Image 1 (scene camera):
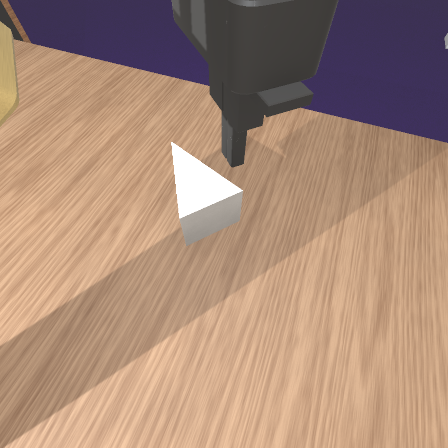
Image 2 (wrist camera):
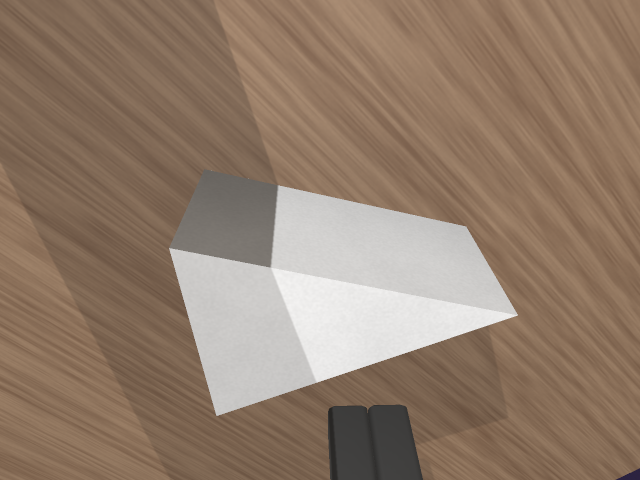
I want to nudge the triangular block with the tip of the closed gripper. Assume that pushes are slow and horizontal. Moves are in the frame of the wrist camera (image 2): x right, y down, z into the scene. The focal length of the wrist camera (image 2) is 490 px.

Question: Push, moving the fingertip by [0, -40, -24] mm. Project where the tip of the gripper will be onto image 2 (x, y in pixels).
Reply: [376, 263]

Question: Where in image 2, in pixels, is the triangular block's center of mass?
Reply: [302, 280]

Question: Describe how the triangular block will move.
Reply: It slides, and turns counterclockwise by about 45° (seen from above).
